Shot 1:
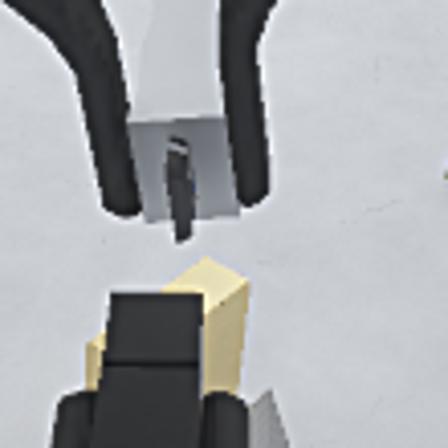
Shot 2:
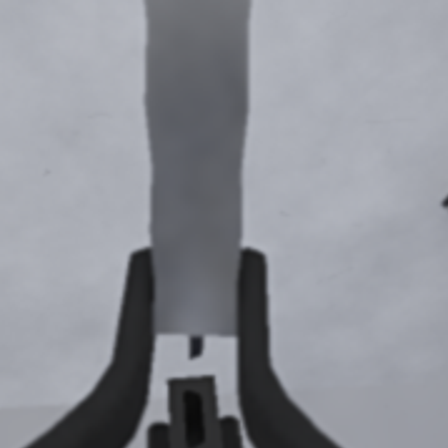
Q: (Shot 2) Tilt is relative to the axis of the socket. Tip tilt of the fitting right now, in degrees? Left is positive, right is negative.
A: +2°

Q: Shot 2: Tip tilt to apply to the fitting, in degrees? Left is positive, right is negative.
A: -2°

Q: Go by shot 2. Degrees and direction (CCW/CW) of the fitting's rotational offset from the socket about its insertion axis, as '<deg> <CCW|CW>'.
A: 7 CW

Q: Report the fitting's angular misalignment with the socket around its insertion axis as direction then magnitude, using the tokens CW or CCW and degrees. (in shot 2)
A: CW 7

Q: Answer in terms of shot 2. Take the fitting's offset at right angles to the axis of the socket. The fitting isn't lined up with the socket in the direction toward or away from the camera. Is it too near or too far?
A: Too near

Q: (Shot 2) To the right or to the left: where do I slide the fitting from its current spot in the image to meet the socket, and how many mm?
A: To the left, 0.9 mm

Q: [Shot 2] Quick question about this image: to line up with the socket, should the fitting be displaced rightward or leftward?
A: It should be displaced leftward.
